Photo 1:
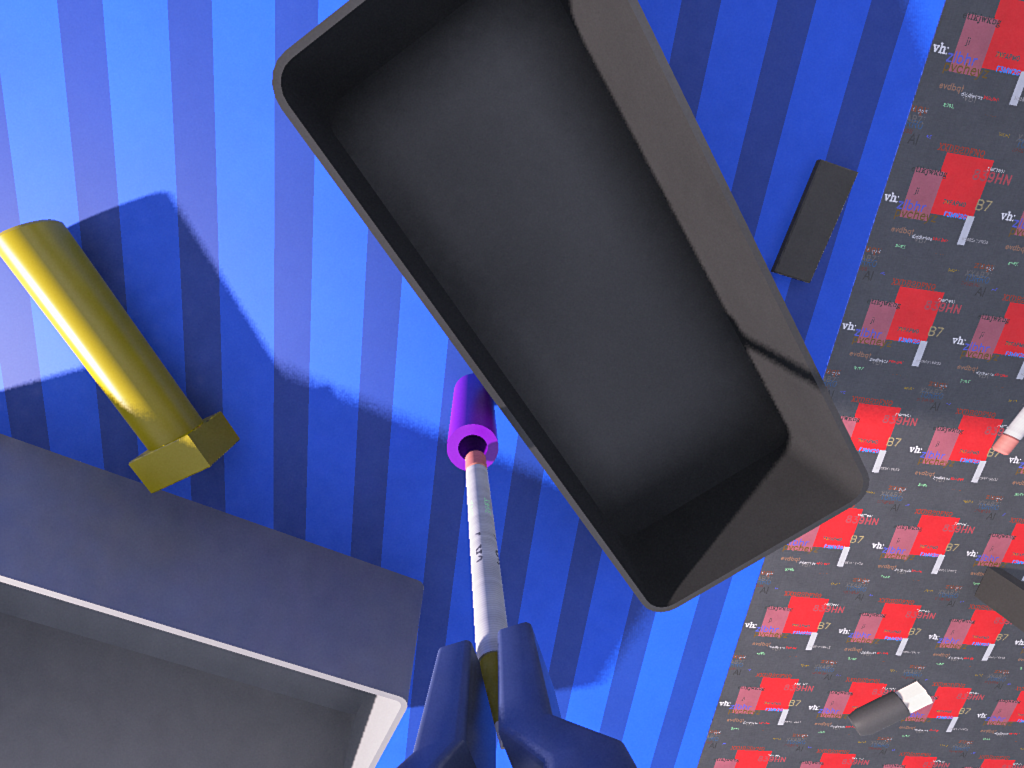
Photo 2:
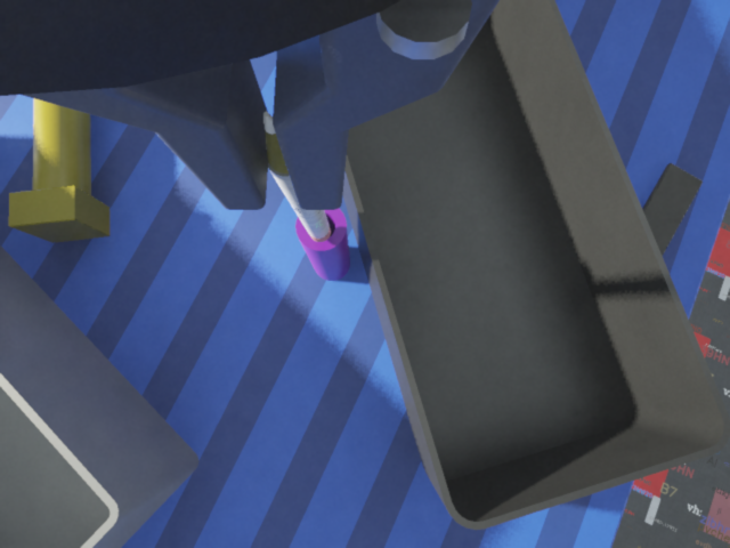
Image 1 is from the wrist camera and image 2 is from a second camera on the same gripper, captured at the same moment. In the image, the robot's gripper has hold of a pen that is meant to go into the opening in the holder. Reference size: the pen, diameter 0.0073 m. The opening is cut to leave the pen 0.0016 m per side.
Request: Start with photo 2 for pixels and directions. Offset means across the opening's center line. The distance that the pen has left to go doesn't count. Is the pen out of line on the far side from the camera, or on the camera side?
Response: On the camera side, 2.9 mm.

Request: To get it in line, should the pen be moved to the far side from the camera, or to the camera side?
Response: To the far side from the camera, 2.9 mm.

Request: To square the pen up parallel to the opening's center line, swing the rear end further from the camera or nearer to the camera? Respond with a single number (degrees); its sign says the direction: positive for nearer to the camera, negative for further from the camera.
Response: -6.3

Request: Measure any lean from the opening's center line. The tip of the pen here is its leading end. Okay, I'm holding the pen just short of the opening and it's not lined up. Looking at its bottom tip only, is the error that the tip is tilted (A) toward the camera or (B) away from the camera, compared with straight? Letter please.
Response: B
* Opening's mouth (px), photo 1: (472, 448)
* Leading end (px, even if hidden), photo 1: (475, 458)
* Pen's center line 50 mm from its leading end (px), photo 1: (484, 556)
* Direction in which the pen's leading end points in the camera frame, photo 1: [-0.11, -0.39, 0.91]
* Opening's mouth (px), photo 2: (321, 225)
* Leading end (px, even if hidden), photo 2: (320, 232)
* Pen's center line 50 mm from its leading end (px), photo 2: (305, 199)
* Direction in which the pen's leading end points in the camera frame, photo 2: [-0.02, 0.07, 1.00]
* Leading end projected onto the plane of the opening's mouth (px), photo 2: (320, 234)
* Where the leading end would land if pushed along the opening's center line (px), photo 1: (475, 455)

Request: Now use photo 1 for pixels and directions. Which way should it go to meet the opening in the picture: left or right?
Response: Left

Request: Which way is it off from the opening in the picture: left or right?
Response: Right
